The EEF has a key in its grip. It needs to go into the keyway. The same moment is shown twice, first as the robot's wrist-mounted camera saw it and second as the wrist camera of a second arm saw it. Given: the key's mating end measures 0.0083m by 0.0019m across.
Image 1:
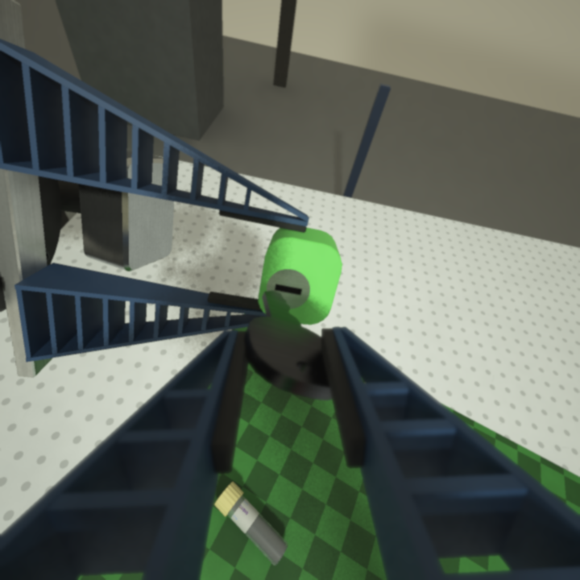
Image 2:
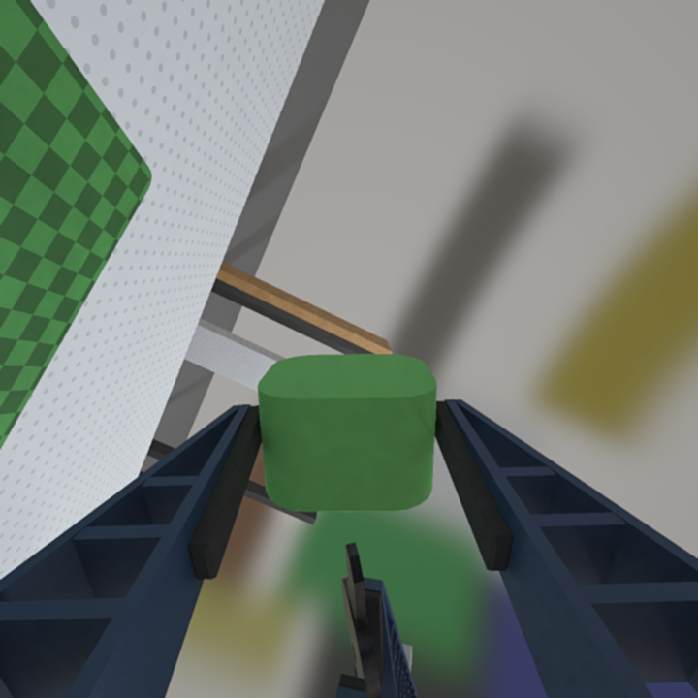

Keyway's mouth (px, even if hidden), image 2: (335, 478)
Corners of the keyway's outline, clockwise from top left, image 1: (275, 283), (302, 288), (300, 295), (274, 290)

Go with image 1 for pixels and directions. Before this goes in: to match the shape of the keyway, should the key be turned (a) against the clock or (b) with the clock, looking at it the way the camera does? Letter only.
a
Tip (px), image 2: (352, 549)

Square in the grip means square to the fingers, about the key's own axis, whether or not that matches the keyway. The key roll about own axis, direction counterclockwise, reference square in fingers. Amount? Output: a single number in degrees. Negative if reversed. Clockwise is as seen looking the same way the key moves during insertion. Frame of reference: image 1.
-26
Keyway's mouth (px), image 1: (288, 289)

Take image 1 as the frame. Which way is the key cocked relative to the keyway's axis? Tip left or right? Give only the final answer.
Left

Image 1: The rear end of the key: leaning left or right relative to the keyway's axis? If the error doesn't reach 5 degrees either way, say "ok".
Right
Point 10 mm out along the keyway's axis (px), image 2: (336, 525)
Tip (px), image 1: (275, 294)
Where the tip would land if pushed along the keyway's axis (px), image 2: (351, 491)
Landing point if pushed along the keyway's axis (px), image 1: (278, 279)
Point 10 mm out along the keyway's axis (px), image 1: (286, 303)

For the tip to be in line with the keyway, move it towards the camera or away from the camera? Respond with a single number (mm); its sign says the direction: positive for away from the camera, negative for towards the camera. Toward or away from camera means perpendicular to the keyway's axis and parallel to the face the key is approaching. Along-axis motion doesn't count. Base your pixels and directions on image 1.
3

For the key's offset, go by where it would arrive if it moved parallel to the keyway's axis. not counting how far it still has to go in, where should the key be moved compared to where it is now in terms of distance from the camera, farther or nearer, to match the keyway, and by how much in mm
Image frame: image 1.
farther, 3 mm
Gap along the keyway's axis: 12 mm
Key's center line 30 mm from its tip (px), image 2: (359, 638)
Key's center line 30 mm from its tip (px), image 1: (297, 357)

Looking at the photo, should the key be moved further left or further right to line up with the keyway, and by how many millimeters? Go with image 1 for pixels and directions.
Further right, 4 mm

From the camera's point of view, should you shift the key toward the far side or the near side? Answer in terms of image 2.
The far side

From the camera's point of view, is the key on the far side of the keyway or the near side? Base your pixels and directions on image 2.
The near side
